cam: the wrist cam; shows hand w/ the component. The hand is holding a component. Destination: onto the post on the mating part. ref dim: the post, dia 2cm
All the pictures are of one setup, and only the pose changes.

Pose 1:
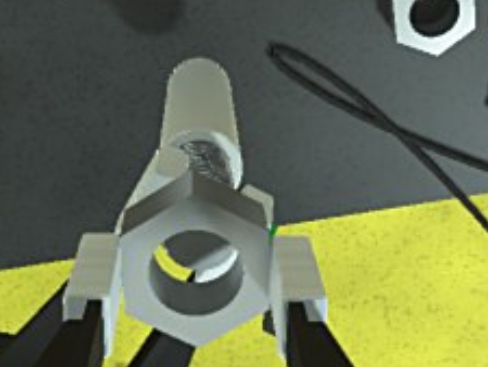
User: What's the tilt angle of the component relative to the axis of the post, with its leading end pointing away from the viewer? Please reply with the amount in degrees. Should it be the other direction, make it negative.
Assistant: 1
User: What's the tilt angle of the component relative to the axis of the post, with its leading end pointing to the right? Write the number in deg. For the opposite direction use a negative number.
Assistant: 0
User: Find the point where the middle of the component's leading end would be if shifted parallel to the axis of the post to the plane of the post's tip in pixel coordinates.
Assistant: (195, 230)
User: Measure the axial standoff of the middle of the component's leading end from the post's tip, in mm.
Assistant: 7.0

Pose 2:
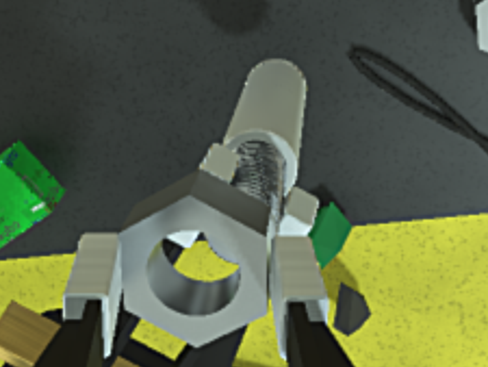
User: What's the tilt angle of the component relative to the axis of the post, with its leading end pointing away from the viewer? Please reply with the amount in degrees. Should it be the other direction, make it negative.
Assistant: 0
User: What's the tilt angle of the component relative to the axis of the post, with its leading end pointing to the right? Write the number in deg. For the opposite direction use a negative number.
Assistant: 0
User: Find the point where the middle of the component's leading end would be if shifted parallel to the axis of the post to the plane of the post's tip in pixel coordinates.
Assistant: (215, 209)
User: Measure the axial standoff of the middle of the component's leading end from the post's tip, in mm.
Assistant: 20.1

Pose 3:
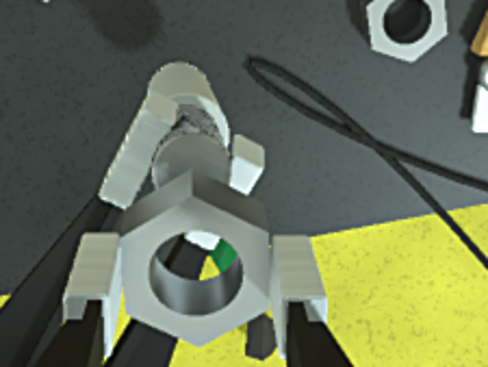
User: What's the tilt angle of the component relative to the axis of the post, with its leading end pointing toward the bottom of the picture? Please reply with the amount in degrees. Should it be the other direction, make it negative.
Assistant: -8
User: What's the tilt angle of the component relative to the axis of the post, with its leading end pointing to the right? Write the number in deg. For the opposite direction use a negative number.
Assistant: 3
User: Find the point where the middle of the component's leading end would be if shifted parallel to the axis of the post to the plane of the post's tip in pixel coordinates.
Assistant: (195, 232)
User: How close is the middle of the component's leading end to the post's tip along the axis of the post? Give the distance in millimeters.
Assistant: Can't tell exactly from nearly end-on: roughly 0 to 17 mm. A side view would settle it.

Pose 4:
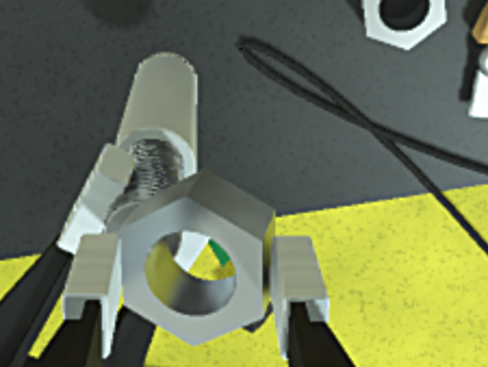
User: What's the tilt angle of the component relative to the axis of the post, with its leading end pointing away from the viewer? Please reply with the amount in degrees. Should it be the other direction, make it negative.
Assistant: -2
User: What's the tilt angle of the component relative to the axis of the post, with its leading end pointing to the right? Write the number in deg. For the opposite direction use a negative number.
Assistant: 14
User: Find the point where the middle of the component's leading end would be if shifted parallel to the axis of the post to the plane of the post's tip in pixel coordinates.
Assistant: (208, 232)
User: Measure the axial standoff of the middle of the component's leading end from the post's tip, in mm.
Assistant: 4.8

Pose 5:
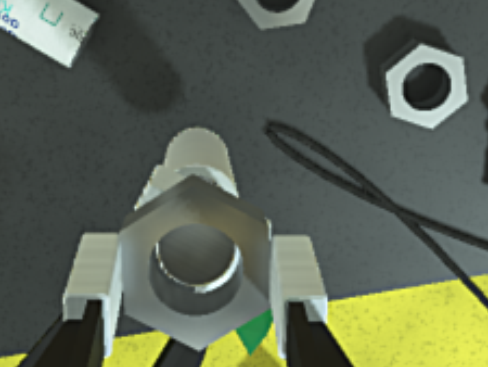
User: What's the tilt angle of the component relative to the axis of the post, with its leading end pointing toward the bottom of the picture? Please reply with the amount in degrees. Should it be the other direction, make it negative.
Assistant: 0
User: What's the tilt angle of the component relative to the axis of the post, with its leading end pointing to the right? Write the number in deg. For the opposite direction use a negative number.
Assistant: 0
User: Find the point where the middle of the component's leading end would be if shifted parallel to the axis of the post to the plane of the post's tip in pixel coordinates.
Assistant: (196, 248)
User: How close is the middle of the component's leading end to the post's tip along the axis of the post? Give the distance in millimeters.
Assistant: Can't tell exactly from nearly end-on: roughly 0 to 12 mm. A side view would settle it.

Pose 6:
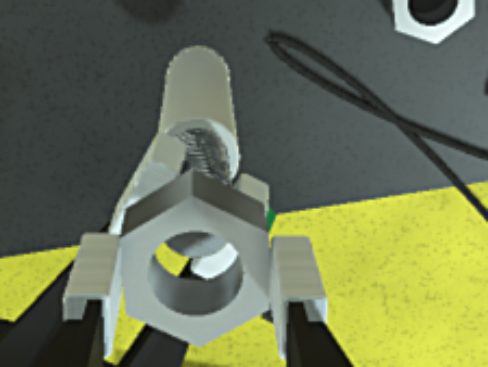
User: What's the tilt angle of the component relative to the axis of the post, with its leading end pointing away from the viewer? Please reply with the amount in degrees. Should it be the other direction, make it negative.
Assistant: 0
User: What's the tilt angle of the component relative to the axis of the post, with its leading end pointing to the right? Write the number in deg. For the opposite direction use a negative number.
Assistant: 0
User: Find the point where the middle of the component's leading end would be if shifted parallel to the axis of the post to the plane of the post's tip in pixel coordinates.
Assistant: (196, 224)
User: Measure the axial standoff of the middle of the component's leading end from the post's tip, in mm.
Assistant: 9.8

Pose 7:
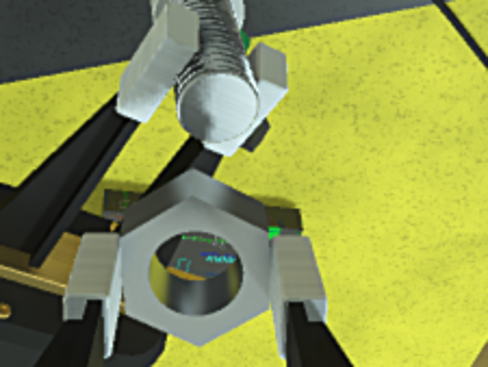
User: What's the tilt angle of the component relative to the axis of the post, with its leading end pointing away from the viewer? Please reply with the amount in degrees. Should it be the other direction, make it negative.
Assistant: 16
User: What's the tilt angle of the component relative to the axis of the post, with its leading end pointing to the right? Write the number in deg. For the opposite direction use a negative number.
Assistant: 3
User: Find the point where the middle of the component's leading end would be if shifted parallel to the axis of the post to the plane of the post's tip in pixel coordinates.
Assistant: (190, 200)
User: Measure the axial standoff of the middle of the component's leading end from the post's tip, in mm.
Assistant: 15.9

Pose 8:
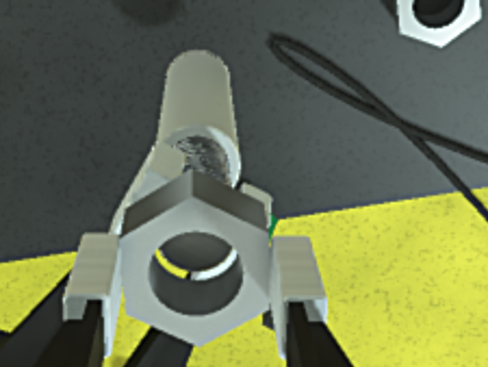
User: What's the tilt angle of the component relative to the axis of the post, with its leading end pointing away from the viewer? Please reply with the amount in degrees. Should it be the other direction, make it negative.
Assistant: 0
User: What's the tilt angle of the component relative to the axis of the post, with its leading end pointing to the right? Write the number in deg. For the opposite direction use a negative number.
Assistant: 0
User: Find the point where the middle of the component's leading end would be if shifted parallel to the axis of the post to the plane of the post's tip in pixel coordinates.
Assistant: (196, 237)
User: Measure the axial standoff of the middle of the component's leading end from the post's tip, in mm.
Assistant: 2.0
